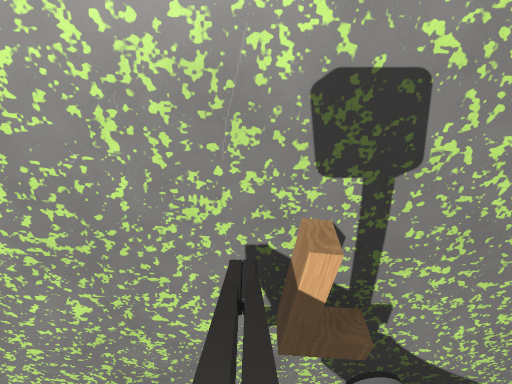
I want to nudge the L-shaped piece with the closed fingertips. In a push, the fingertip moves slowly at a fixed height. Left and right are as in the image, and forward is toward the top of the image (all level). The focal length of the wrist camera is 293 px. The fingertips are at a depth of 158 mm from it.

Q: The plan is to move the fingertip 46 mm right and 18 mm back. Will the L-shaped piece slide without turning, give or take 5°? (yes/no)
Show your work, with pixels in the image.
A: The push goes from (243, 267) to (323, 289).
In the image, it goes mostly right.
The center of mass is at (313, 305). Projected to the push's height, it's at (315, 317).
The push's line passes above the center of mass.
Pushing right, above the center of mass, turns it clockwise.
Answer: no
